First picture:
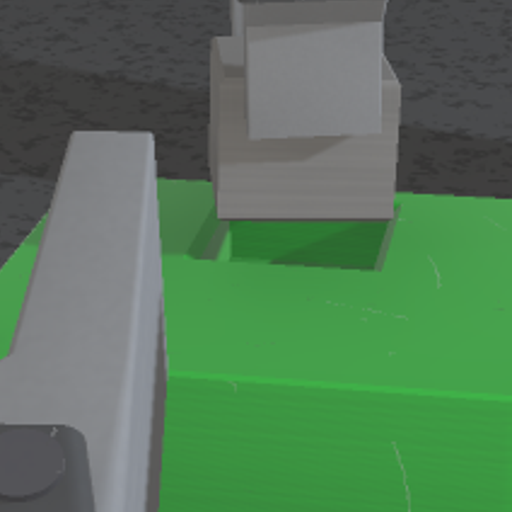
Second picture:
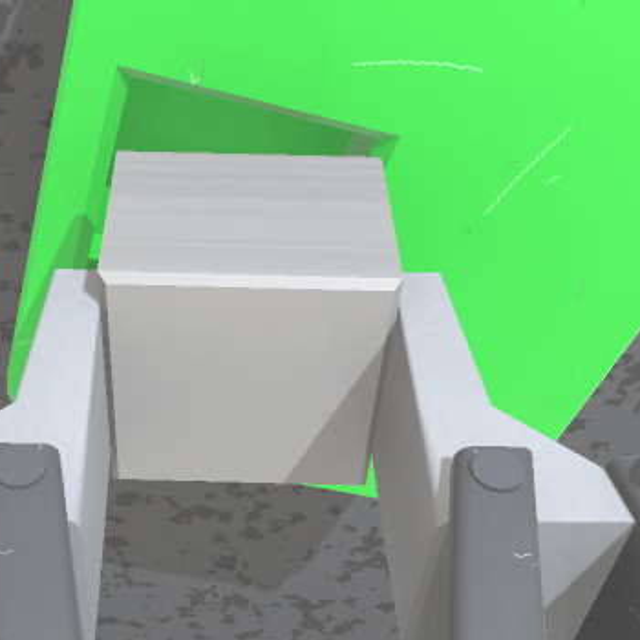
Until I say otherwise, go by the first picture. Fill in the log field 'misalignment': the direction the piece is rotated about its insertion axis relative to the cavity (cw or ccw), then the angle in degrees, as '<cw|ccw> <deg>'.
ccw 14

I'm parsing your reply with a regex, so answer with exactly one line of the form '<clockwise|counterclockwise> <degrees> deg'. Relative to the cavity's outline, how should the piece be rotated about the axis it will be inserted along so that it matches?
clockwise 14 deg

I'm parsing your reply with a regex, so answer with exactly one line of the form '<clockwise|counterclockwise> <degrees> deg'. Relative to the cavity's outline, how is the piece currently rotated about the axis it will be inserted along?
counterclockwise 14 deg

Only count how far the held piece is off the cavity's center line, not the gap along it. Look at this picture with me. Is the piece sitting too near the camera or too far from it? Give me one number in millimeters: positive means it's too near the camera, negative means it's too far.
+3 mm

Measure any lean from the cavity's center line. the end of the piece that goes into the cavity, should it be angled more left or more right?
right

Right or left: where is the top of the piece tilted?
right
